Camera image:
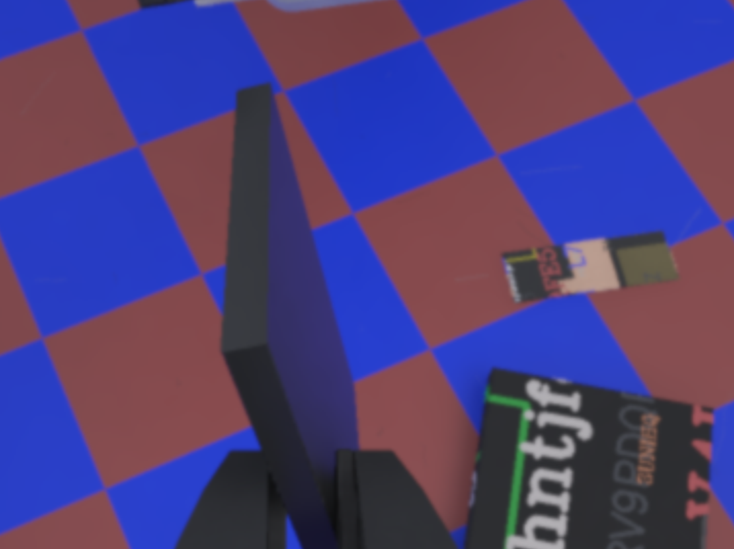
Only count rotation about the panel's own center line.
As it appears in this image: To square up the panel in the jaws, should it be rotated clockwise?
yes
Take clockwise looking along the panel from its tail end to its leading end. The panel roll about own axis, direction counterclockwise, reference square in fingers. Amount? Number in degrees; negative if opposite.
14
